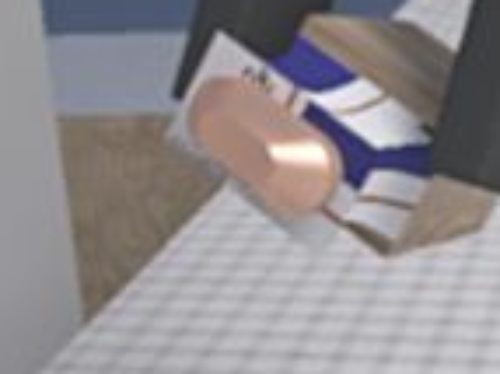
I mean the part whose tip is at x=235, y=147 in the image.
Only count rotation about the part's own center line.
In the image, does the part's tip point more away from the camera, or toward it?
Toward
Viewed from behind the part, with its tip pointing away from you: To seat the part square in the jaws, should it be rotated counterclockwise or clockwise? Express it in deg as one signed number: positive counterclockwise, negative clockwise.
-19.5
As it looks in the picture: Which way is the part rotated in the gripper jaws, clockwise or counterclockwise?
Clockwise
